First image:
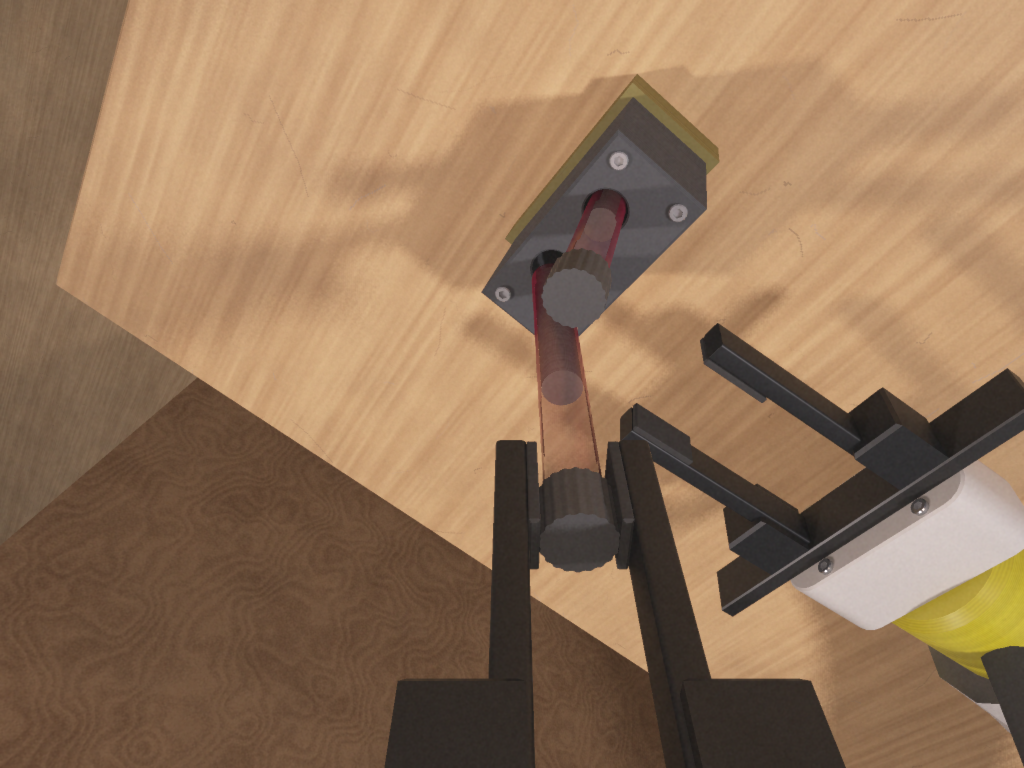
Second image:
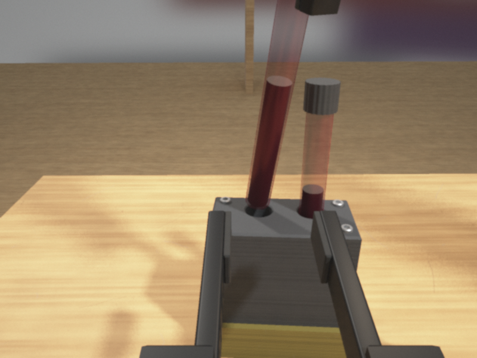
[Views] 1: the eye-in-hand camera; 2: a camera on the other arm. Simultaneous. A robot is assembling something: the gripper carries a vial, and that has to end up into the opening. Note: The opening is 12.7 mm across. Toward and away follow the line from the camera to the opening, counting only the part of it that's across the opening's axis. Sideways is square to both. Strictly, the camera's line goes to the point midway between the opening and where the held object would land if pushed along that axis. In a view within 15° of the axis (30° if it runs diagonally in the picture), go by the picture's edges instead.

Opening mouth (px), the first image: (552,270)
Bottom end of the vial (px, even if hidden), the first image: (550,279)
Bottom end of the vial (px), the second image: (257,202)
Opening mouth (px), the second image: (258,209)
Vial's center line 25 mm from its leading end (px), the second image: (265,157)
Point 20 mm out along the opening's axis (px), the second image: (259,170)
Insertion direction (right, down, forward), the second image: [0.00, 0.90, 0.44]
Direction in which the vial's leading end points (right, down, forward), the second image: [-0.11, 0.79, 0.60]
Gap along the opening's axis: 4.3 mm
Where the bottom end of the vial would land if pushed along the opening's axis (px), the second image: (257,210)
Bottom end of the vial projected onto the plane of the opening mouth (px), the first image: (552,273)
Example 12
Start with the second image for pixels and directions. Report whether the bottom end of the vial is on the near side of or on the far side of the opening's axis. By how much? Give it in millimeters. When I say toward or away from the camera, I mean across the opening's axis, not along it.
0.8 mm to the near side
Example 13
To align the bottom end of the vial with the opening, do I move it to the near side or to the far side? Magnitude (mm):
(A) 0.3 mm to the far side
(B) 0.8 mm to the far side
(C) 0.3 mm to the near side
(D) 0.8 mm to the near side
B
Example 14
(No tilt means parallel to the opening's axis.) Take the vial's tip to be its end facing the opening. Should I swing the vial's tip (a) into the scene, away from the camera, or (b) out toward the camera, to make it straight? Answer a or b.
b
